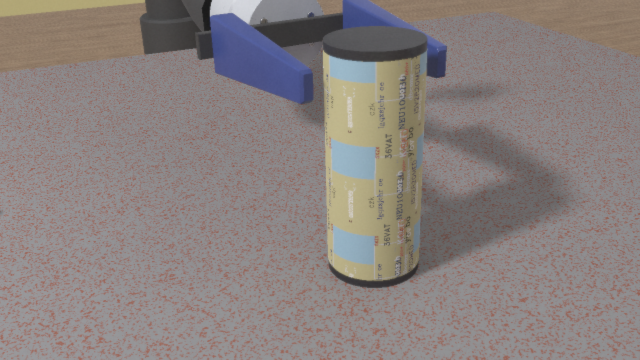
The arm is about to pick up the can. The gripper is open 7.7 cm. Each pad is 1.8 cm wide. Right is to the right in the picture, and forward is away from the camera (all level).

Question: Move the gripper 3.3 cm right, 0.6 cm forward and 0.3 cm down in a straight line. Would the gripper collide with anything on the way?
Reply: Yes.
